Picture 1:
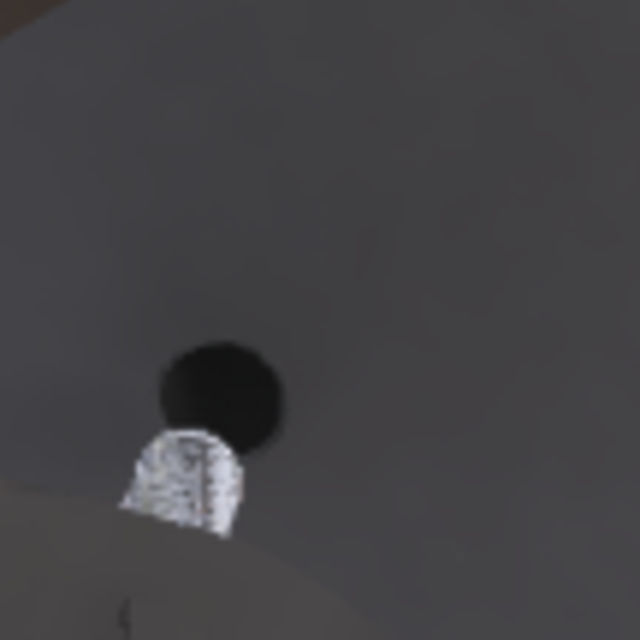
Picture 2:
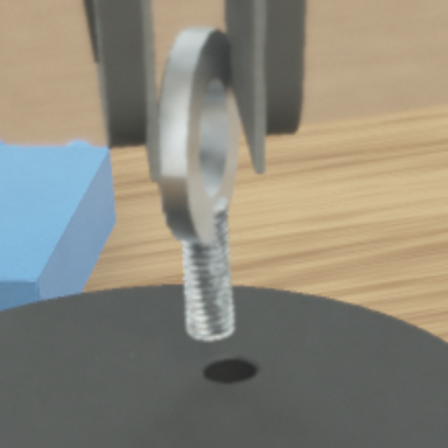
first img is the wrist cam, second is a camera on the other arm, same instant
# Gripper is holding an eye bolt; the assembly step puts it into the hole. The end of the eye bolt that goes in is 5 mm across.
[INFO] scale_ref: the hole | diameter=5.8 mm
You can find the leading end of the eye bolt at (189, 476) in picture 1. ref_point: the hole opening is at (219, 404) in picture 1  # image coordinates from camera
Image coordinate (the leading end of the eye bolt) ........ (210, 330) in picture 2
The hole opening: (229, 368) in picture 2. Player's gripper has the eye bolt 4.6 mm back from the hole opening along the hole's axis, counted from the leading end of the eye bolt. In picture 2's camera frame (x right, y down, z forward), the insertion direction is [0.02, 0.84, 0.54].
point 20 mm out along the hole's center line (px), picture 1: (159, 594)
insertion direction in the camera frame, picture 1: [0.18, -0.43, 0.88]
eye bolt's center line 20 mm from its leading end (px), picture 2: (200, 150)
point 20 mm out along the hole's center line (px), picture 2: (220, 194)
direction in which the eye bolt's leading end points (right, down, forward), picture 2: [0.02, 0.84, 0.54]
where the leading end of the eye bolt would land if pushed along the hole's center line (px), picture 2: (212, 369)
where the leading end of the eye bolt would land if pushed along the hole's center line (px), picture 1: (203, 435)
